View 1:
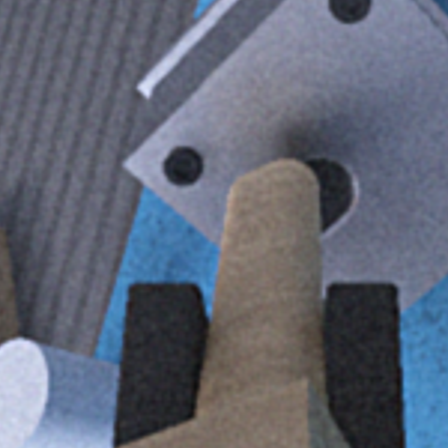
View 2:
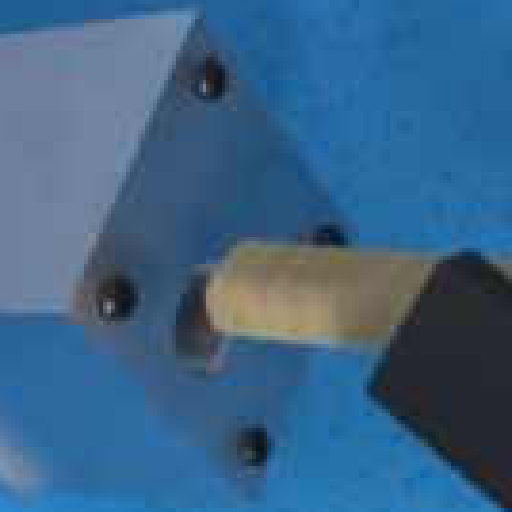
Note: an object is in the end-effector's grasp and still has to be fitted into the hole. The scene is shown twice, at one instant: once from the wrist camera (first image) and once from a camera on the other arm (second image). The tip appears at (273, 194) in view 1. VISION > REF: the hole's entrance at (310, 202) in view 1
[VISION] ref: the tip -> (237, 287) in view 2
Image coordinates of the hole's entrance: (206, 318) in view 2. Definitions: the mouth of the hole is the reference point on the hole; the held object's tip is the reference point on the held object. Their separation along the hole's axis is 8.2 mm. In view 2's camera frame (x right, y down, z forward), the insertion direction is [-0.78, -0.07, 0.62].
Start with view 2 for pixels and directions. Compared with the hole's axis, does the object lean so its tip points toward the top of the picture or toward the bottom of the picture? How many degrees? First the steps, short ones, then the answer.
Tip at (237, 287)
20 mm back along its center line: (396, 302)
If it were straight, that would be at (399, 286)
The difference has a component of 16.6 px toward the bottom of the picture
At about 9.96 px/mm, that's 16.6 / 9.96 = 1.7 mm
Its back end leans asin(1.7 / 20) = 5° that way, so its tip points toward the top of the picture
Answer: up, 5°
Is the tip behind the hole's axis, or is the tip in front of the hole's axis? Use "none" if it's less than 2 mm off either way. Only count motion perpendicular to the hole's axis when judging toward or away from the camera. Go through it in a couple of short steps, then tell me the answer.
View 2: tip at (237, 287), hole at (206, 318)
View 1: tip at (273, 194), hole at (310, 202)
Let g be the gap along the axis, d the offset away from view 2's camera, and s the offset downward in view 2
s ≈ -3.5 mm
In view 2 it looks 3.3 mm out along the axis: 0.81 g + 0.59 d + 0.01 s = 3.3
In view 1 it looks -4.3 mm across the axis (right is positive): 0.95 d - 0.32 s = -4.3
Solving: g = 8.3 mm, d = -5.7 mm
Answer: in front
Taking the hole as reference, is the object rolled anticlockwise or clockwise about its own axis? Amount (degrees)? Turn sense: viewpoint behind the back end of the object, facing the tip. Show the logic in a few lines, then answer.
Across its tip, its midline runs from (226, 256) to (248, 316)
Matched to the hole, that would run from (220, 265) to (253, 307)
So it's rolled about 19° clockwise
Answer: clockwise, 19°
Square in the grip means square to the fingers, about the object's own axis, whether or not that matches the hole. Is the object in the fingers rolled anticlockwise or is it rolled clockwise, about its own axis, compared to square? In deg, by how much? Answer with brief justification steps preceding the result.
Across its tip, its midline runs from (226, 256) to (248, 316)
Square in the fingers, that would run from (235, 250) to (239, 323)
So it's rolled about 25° anticlockwise
Answer: anticlockwise, 25°
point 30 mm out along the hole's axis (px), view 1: (324, 314)
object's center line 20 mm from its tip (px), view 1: (268, 281)
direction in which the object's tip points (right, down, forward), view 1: [-0.01, -0.51, 0.86]
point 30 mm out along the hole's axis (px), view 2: (442, 320)
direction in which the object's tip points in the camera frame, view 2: [-0.76, -0.16, 0.63]
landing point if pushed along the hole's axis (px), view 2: (177, 287)
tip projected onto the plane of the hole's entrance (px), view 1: (273, 171)
